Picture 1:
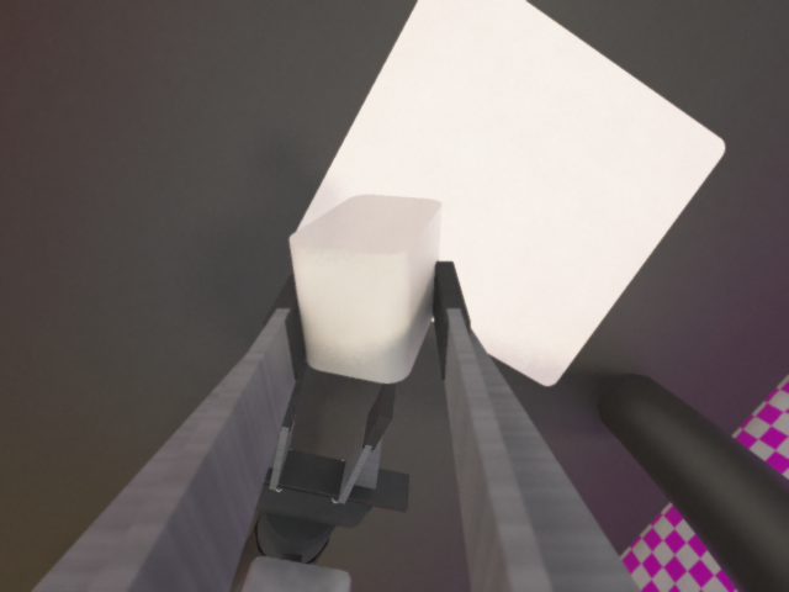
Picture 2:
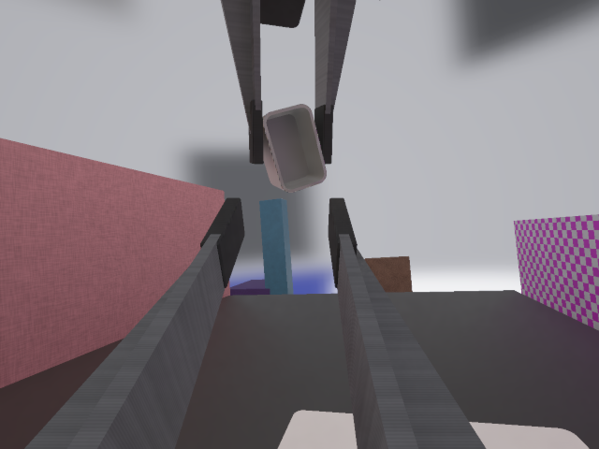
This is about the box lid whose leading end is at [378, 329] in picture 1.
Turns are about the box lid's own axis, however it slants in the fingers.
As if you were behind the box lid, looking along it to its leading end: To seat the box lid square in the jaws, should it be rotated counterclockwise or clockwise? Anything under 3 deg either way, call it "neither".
Counterclockwise
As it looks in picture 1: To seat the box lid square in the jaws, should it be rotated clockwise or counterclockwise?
Counterclockwise
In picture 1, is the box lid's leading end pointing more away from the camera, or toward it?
Away
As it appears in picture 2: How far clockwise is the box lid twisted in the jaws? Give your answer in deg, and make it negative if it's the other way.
-16
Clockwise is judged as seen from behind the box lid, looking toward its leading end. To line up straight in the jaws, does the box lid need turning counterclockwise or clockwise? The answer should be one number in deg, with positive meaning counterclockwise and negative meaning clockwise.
16
